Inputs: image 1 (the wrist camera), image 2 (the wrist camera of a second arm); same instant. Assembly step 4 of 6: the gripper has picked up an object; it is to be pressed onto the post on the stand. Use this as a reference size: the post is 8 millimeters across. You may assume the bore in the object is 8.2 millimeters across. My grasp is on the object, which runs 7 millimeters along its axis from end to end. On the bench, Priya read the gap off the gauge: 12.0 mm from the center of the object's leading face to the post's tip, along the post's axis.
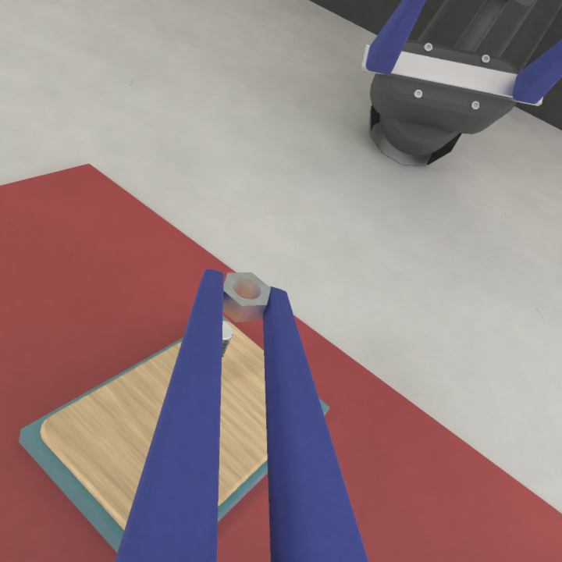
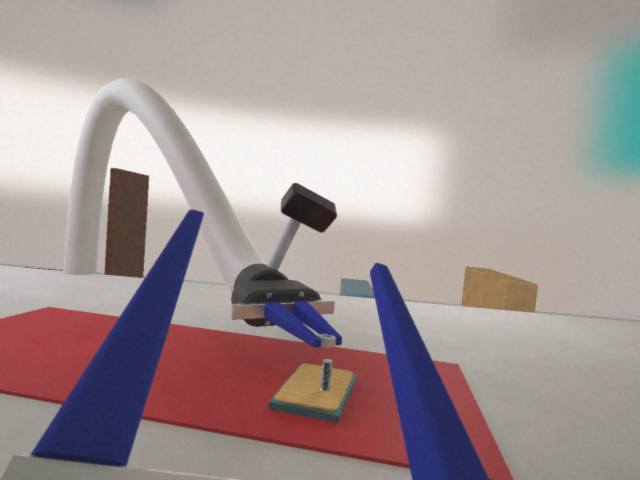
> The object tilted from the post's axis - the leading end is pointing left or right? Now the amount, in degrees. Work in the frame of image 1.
Right, 1°

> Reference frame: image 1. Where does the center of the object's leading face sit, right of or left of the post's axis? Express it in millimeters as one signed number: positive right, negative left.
2.4

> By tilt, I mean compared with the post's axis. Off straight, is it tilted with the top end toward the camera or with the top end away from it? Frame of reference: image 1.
Top toward

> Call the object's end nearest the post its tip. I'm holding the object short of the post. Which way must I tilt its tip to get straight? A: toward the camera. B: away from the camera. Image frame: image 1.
A

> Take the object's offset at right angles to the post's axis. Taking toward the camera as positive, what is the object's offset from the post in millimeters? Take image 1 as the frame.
1.0 mm
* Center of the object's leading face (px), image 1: (240, 305)
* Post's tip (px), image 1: (220, 329)
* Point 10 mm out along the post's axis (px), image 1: (231, 305)
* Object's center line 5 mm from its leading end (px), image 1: (245, 293)
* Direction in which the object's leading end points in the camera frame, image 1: [-0.32, 0.72, 0.62]
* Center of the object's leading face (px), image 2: (325, 345)
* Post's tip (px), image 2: (327, 360)
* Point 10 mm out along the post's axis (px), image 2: (328, 348)
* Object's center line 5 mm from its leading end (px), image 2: (326, 338)
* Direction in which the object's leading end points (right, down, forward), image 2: [-0.10, 1.00, -0.01]
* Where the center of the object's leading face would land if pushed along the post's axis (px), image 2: (324, 360)
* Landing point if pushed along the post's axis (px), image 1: (227, 334)

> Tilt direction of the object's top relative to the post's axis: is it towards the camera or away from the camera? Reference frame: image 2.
Away
